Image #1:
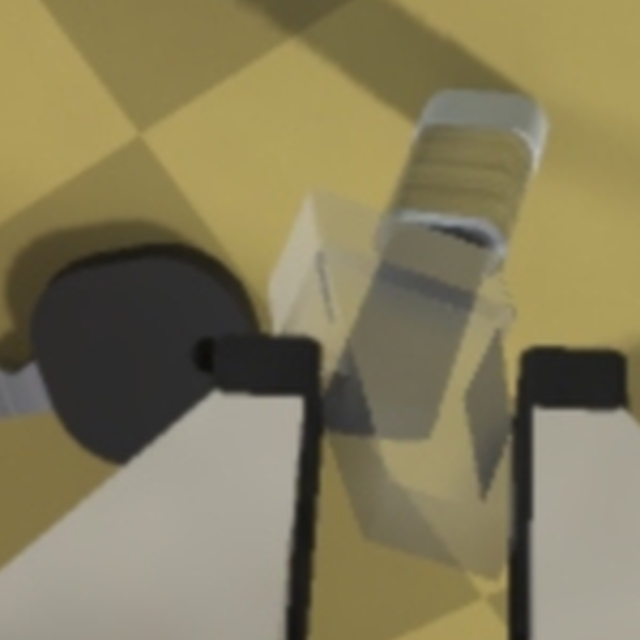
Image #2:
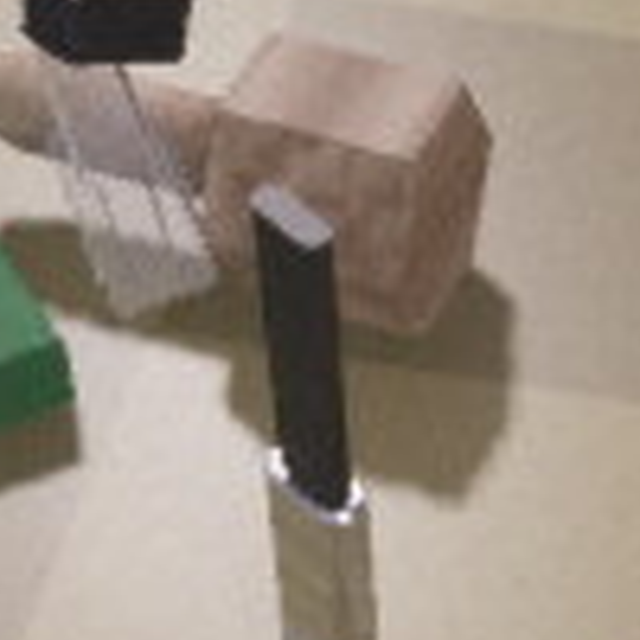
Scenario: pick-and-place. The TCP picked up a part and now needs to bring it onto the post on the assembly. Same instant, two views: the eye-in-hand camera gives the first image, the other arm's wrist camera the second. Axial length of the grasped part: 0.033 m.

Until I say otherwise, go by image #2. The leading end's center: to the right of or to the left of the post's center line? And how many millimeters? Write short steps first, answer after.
Leading end at (151, 262), post at (290, 215)
Gap along the axis ≈ 2.1 mm
Pushed straight on, it lands at (154, 285)
Its miss has a component of 143.9 px to the left
Scale that way ≈ 13.52 px/mm
Offset = 143.9 / 13.52 = 10.6 mm
=> Left, 10.6 mm

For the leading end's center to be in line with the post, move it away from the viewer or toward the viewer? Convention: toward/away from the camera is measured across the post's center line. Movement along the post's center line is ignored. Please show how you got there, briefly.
Image #2: leading end at (151, 262), post at (290, 215)
Image #1: leading end at (381, 270), post at (375, 419)
Let g be the gap along the axis, d the offset away from image #2's camera, and s the offset to the right in image #2
s ≈ -10.6 mm
In image #2 it looks -2.7 mm out along the axis: 0.77 g + 0.64 d + 0.02 s = -2.7
In image #1 it looks -3.0 mm across the axis (right is positive): 0.95 d - 0.3 s = -3.0
Solving: g = 2.2 mm, d = -6.5 mm
=> Away

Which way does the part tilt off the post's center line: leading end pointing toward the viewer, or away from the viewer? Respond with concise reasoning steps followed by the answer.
If it were straight, the part would be seen about 50° from end-on
It's seen about 62° from end-on
Its rear end leans 62 - 50 = 12° away from the viewer, so its leading end points toward the viewer
=> Toward

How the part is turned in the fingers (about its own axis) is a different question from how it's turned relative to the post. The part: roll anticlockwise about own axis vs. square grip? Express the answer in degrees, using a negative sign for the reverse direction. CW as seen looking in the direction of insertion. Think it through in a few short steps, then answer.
Across its leading end, its midline runs from (99, 280) to (202, 245)
Square in the fingers, that would run from (107, 288) to (194, 237)
So it's rolled about 22° clockwise
=> -22

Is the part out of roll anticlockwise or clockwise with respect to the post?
Clockwise

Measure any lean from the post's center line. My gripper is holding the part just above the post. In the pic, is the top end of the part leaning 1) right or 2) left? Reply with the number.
2
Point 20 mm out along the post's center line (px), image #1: (316, 578)
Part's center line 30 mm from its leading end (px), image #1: (436, 500)
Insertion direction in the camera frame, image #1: [0.20, -0.52, 0.83]
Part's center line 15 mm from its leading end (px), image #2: (84, 74)
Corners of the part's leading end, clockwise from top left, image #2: (81, 241), (182, 207), (223, 284), (117, 321)
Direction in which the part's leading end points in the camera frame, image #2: [0.17, 0.71, 0.69]
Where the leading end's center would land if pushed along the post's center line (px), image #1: (387, 256)
